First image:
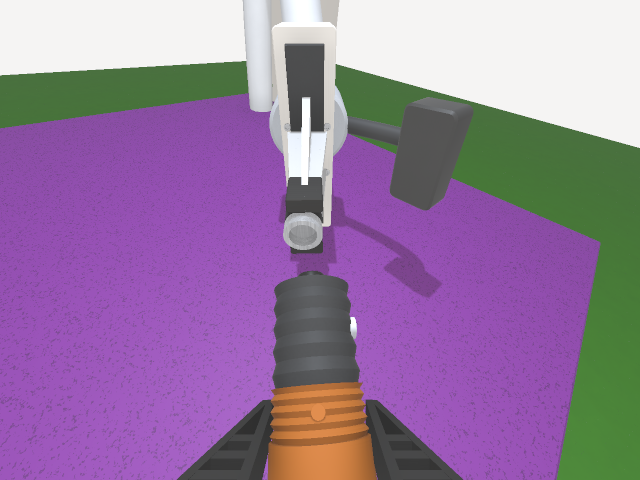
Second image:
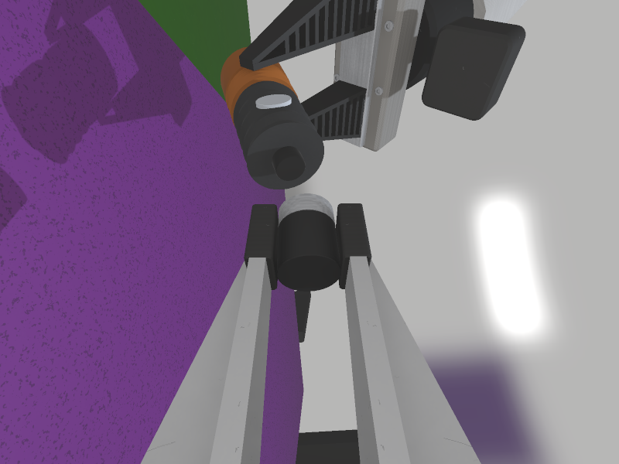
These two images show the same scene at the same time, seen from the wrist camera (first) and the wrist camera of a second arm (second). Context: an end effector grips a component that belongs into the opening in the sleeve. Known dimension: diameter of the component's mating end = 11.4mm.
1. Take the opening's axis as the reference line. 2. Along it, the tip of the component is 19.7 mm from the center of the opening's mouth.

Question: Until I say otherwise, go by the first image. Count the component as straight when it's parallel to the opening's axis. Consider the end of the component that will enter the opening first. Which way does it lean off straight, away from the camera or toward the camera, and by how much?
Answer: Toward the camera, 15°
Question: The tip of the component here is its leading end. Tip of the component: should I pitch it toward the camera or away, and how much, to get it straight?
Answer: Away, 15°
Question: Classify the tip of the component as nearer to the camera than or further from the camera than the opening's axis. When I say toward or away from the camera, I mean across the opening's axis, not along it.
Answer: Further
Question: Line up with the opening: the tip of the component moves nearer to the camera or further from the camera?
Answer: Nearer
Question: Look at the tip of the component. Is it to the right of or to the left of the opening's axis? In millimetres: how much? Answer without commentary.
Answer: Right, 3.9 mm
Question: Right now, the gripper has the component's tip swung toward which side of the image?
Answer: Left
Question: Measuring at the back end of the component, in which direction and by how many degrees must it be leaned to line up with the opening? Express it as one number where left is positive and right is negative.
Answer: +4°
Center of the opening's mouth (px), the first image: [302, 236]
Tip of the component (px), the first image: [310, 276]
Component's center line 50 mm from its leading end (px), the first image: [319, 421]
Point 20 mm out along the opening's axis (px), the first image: [301, 269]
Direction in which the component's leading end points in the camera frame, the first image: [-0.07, -0.85, 0.52]
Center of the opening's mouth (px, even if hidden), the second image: [305, 214]
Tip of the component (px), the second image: [290, 169]
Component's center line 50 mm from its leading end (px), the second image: [261, 101]
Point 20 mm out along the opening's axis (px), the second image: [303, 176]
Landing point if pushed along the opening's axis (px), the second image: [291, 206]
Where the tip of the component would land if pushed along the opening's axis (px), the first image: [311, 243]
